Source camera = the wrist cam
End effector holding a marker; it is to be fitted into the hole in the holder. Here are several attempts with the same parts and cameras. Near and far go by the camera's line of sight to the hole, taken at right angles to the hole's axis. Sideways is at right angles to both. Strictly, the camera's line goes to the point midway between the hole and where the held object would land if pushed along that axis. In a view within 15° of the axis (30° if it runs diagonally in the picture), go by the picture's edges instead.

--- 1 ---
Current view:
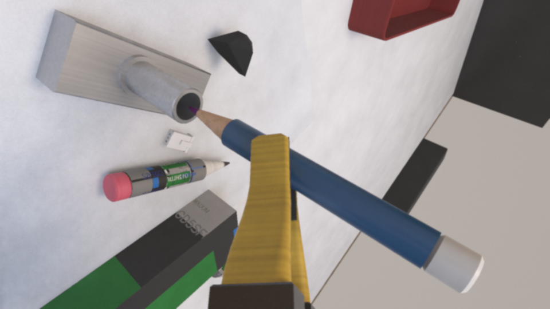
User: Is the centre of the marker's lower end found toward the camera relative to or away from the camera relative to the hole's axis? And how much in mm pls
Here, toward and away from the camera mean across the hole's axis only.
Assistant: 0.1 mm toward

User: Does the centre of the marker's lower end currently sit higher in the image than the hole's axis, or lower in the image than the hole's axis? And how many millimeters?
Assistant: 0.1 mm lower

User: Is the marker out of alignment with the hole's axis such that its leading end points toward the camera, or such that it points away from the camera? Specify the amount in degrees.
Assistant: 2.0 degrees toward

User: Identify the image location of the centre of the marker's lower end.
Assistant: (189, 107)

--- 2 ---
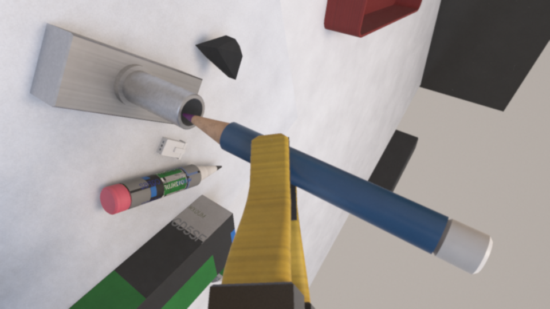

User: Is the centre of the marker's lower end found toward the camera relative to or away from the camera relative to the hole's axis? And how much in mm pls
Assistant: 4.0 mm toward

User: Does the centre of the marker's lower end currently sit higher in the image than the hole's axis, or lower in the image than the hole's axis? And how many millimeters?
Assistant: 2.1 mm lower

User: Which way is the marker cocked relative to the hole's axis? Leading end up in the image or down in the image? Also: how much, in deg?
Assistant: 0.2 degrees down

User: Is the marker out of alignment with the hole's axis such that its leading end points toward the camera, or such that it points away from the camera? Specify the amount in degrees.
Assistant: 0.3 degrees toward

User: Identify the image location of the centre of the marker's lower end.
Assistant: (183, 114)

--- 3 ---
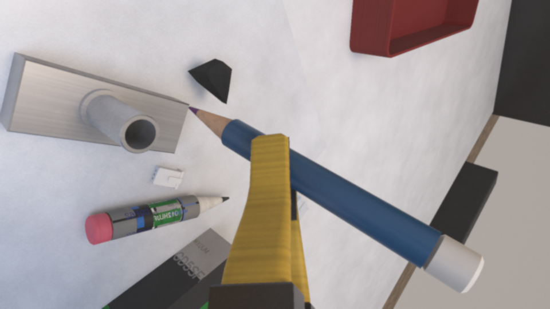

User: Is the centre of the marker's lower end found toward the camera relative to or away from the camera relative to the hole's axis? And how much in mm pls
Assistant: 11.3 mm away

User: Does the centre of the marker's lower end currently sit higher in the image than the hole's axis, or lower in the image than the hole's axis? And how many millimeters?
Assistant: 18.1 mm higher

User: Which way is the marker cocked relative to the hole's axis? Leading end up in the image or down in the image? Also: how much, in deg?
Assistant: 4.0 degrees up

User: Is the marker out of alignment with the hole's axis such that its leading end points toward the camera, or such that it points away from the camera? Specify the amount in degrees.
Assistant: 11.7 degrees toward

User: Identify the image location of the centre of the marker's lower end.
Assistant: (189, 107)

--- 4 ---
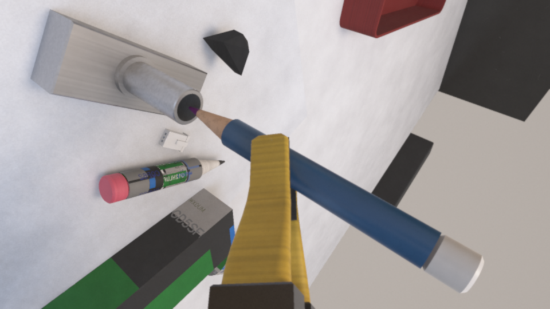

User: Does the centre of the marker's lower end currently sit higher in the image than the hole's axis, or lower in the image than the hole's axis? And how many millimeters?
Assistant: 0.1 mm higher

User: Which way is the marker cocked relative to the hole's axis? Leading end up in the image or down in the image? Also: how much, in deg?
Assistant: 0.4 degrees up

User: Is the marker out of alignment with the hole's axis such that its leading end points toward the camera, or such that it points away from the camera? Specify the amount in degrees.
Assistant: 0.2 degrees away

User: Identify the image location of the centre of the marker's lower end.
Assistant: (189, 107)

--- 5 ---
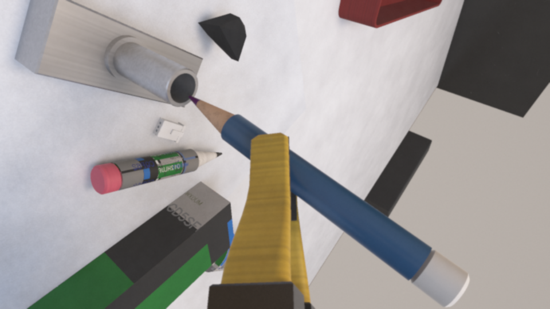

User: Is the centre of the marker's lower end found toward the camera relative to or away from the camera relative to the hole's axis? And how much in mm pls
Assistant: 4.7 mm away

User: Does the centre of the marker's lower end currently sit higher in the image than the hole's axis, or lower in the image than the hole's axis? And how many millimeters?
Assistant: 1.6 mm lower

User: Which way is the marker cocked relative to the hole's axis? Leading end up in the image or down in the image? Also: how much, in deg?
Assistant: 5.9 degrees up

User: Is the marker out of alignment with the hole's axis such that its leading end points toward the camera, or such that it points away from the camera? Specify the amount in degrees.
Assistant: 3.0 degrees toward

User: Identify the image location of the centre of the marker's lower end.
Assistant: (189, 96)

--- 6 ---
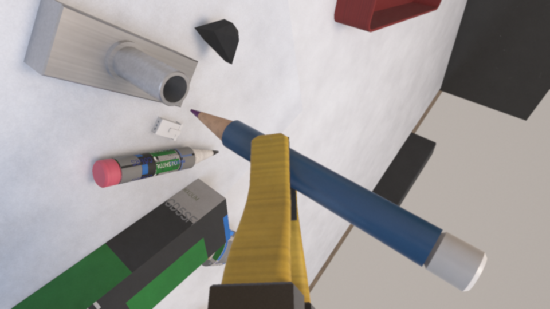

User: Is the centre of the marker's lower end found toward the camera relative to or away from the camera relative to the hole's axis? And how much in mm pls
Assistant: 2.3 mm away

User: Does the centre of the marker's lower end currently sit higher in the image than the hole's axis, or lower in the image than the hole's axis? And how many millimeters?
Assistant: 4.2 mm lower

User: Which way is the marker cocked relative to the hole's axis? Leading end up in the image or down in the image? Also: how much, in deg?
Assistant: 0.6 degrees down

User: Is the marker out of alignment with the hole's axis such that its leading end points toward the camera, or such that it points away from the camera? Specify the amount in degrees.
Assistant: 1.4 degrees away

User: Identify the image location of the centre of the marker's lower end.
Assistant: (191, 110)
